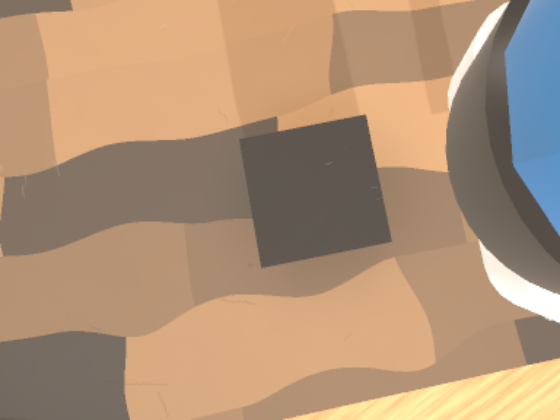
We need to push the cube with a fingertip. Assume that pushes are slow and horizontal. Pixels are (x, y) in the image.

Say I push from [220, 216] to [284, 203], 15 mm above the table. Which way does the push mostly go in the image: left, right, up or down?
right

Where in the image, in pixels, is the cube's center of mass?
[319, 194]

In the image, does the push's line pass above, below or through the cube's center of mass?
Through it

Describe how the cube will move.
It slides along with almost no turn.
